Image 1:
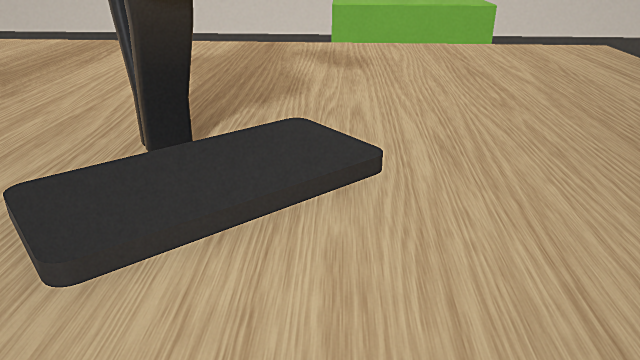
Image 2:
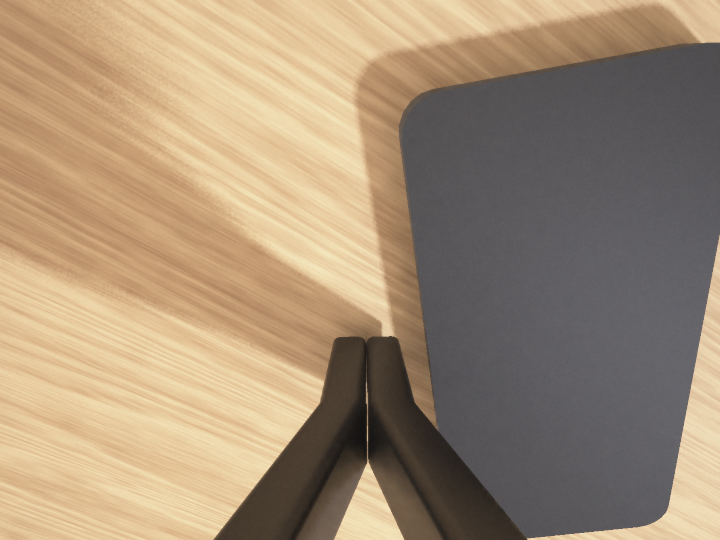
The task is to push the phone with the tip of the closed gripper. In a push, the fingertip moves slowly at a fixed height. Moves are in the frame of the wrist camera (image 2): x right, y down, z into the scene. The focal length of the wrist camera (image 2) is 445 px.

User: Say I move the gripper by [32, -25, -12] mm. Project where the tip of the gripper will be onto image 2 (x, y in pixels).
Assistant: [482, 288]

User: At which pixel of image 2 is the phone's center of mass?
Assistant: [556, 352]

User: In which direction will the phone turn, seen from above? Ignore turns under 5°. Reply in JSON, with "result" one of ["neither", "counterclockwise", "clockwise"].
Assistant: {"result": "clockwise"}
